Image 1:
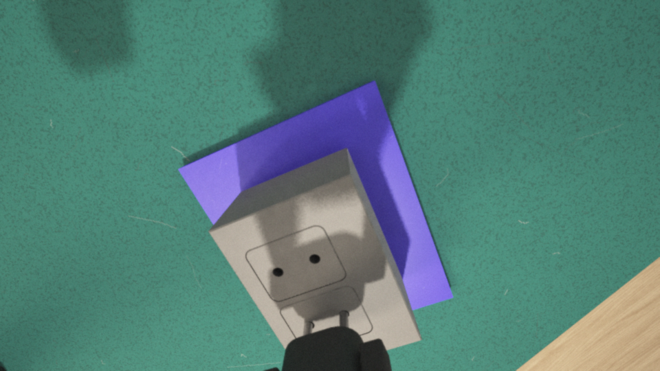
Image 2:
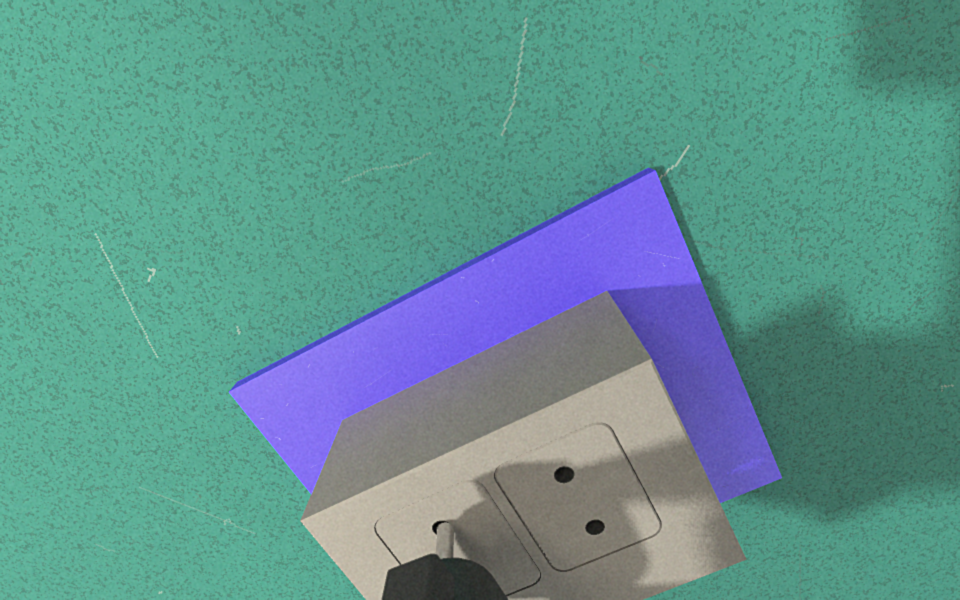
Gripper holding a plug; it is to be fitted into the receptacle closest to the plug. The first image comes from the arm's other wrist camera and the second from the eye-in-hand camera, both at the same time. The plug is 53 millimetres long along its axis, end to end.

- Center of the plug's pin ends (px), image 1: [325, 319]
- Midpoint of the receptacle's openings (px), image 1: [326, 320]
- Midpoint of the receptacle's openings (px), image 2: [459, 552]
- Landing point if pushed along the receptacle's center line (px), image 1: [325, 318]
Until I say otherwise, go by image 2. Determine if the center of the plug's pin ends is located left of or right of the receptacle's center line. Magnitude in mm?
Right, 0.8 mm
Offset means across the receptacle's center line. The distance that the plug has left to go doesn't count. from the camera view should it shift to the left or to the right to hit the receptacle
to the left
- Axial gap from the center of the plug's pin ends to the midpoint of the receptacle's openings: 0.3 mm
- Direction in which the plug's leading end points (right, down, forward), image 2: [-0.03, -0.37, 0.93]
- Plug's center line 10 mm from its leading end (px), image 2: [462, 583]
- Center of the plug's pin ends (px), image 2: [462, 552]
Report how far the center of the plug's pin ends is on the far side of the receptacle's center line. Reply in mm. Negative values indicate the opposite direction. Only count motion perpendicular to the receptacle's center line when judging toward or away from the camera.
-0.5
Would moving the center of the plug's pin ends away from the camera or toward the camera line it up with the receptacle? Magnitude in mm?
Away, 0.5 mm
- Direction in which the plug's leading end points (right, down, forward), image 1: [0.01, -0.33, 0.94]
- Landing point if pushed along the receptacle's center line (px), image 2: [462, 551]
